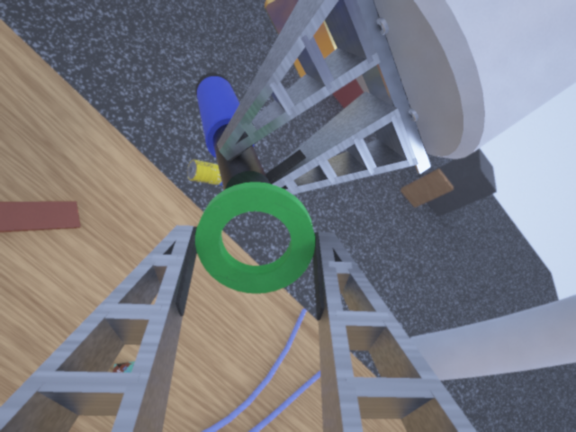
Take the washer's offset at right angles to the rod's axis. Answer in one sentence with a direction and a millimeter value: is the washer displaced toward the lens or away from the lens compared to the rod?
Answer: It is displaced 1.1 mm away from the lens.

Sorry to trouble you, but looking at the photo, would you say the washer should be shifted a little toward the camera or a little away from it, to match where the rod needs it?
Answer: toward

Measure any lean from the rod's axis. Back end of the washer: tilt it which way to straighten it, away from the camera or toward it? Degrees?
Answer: Away from the camera, 15°

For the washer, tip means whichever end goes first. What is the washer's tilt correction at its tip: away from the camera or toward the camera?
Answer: The tip needs 15° toward the camera.

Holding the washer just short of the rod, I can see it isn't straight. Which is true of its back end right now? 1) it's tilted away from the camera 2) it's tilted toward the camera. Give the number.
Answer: 2

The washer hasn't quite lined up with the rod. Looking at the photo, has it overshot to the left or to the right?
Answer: It has overshot to the left.

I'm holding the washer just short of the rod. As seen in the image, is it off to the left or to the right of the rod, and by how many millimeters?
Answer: To the left, 1.8 mm

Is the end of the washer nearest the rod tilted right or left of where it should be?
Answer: right

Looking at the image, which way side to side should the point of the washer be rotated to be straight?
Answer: Left

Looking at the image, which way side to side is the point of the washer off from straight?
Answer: Right
